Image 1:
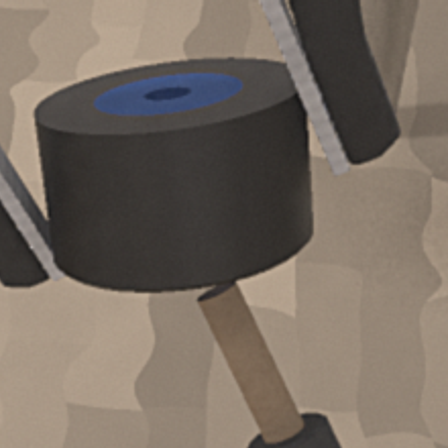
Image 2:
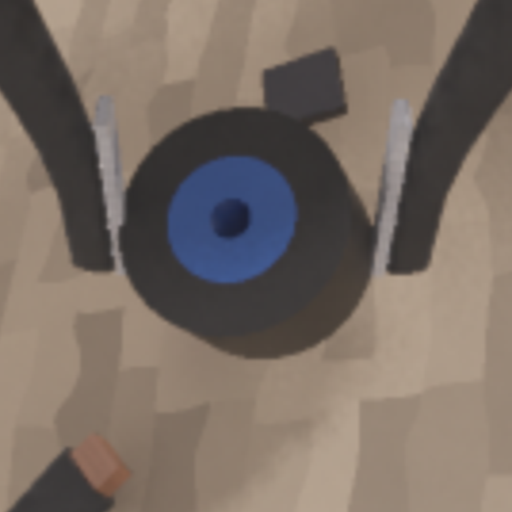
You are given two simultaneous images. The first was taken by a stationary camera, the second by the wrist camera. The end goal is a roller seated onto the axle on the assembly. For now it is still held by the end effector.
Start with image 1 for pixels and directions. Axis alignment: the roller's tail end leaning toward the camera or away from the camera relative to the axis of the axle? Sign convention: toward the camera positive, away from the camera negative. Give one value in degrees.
10.0

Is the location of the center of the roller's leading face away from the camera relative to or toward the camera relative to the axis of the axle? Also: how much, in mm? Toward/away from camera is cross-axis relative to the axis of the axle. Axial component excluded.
1.6 mm away

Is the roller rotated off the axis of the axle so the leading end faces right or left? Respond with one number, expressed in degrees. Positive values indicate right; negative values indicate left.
-19.1
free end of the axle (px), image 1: (216, 290)
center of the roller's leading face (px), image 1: (181, 246)
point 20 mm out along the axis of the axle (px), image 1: (153, 159)
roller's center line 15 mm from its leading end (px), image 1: (171, 139)
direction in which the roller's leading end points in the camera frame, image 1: [0.16, 0.88, 0.46]
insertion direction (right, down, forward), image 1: [0.47, 0.85, 0.25]
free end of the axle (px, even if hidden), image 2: (252, 254)
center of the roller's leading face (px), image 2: (268, 255)
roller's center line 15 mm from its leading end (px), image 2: (242, 229)
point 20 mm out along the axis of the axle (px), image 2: (264, 233)
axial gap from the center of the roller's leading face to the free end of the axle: 7.5 mm
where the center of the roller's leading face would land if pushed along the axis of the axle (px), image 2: (263, 262)
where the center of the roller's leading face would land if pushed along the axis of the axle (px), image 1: (204, 293)
